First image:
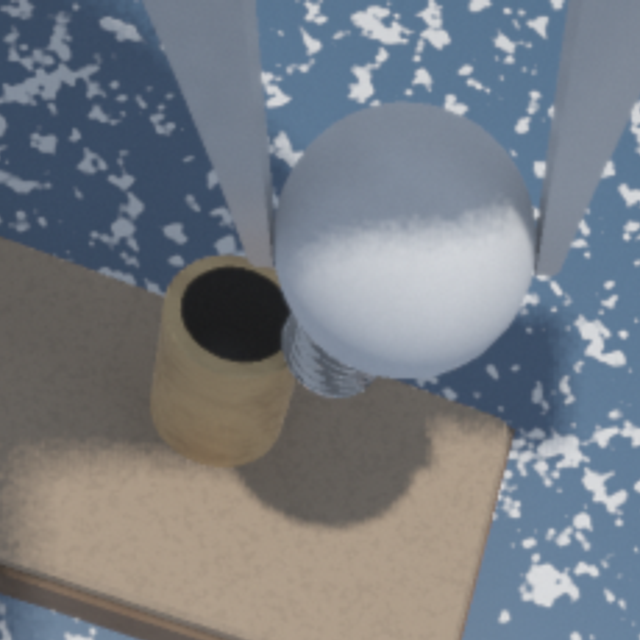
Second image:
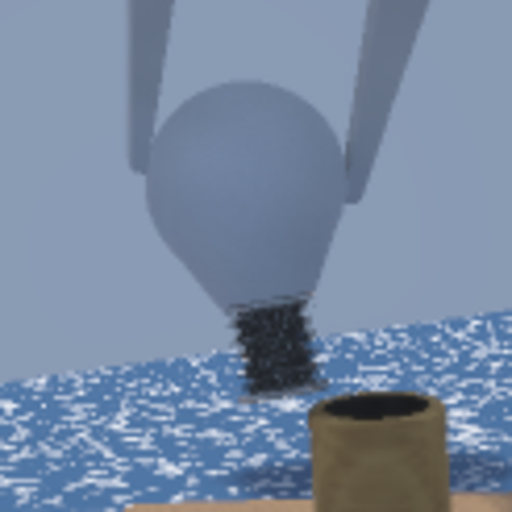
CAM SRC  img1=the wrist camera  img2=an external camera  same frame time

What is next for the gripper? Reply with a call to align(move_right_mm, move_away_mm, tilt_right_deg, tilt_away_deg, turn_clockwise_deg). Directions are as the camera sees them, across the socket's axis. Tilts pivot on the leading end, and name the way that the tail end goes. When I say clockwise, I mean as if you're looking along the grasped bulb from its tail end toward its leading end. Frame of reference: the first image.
align(-13.0, 2.4, -7, 11, 0)
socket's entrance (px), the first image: (238, 313)
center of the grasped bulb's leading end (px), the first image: (331, 350)
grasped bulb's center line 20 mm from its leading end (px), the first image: (375, 287)
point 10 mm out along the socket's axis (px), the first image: (248, 265)
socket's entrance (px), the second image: (376, 406)
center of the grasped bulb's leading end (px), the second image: (284, 396)
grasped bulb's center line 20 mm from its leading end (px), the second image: (259, 259)
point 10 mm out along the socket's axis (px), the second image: (372, 337)
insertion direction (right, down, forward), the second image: [0.07, 0.99, 0.15]
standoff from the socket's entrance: 1.6 mm
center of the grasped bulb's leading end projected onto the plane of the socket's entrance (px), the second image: (285, 407)
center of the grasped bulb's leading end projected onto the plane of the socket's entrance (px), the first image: (328, 357)
